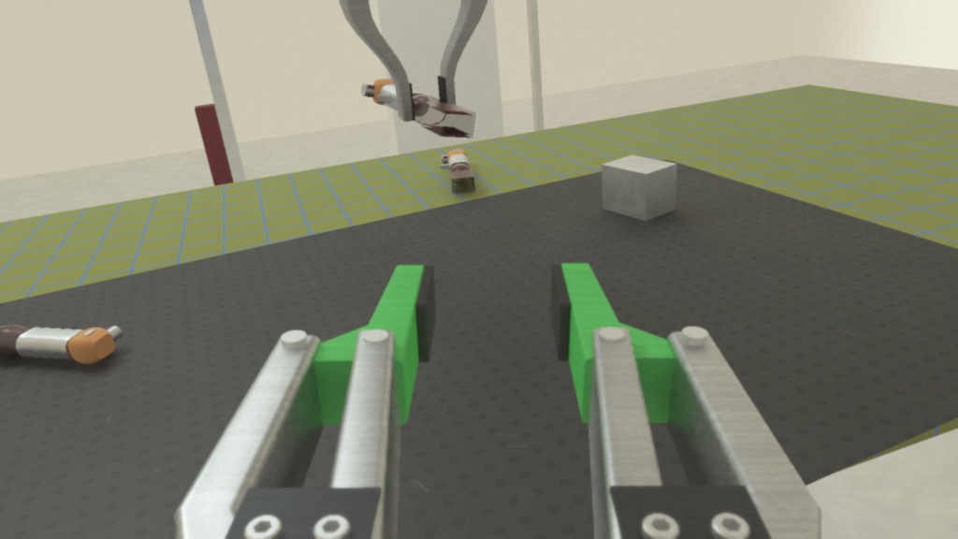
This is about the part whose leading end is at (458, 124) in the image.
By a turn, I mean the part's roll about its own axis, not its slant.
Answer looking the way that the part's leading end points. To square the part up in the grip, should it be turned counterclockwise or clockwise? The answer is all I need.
clockwise

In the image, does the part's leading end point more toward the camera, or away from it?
toward
